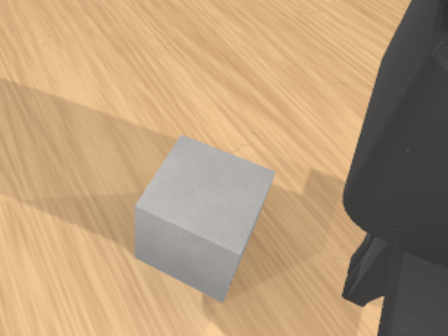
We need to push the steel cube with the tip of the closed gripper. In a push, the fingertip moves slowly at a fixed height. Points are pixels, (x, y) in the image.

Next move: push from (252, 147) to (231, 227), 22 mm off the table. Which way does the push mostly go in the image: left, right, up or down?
down

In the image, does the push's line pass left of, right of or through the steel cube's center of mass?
Right of it

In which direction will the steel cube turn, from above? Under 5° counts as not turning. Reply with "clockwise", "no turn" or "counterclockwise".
clockwise
